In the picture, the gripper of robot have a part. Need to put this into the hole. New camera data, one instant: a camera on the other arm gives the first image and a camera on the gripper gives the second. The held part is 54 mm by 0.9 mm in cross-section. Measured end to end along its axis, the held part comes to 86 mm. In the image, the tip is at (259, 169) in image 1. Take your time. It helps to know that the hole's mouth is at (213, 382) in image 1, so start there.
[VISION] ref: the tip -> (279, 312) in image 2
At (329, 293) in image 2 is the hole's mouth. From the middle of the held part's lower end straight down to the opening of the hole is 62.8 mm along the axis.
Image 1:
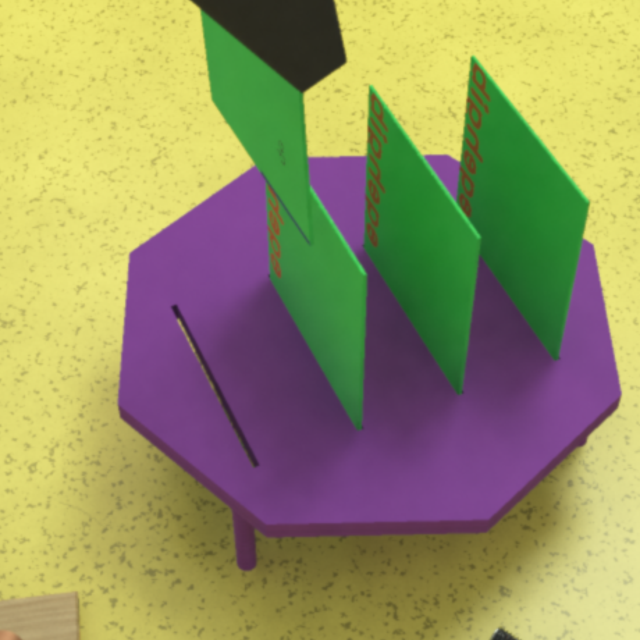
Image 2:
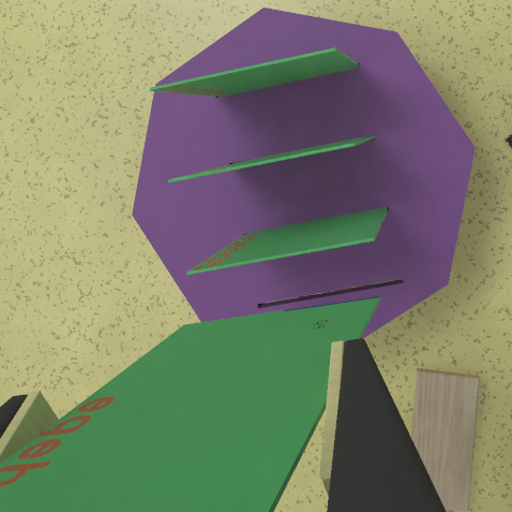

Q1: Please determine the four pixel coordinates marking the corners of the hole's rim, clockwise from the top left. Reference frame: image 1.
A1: (171, 307), (177, 305), (258, 463), (252, 465)

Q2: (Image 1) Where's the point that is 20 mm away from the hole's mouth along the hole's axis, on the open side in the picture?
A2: (207, 326)

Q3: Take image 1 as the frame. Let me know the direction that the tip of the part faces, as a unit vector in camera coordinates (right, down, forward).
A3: [0.04, 0.65, 0.76]

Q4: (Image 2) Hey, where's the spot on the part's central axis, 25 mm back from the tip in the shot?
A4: (239, 354)

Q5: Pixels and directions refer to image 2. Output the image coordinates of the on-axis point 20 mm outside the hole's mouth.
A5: (319, 312)

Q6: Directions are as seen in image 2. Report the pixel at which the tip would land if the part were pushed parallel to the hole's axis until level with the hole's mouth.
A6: (323, 254)

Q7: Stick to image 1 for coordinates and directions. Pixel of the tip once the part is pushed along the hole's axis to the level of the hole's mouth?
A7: (269, 365)

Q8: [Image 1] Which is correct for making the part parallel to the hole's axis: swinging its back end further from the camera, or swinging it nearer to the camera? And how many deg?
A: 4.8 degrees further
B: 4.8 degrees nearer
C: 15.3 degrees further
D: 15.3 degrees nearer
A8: B

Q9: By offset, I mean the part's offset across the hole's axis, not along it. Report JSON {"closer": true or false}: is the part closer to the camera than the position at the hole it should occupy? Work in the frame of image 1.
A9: {"closer": false}

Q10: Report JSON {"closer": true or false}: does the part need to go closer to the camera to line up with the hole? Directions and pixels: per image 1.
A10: {"closer": true}

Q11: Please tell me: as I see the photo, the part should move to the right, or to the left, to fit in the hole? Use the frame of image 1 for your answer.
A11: To the left

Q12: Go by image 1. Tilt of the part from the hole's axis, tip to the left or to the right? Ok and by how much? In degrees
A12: Right, 2.2 degrees
